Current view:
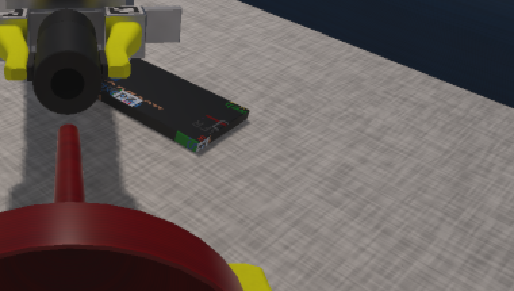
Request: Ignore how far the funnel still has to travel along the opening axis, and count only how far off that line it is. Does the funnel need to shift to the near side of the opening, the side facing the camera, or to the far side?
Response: near

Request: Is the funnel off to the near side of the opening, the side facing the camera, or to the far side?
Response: far
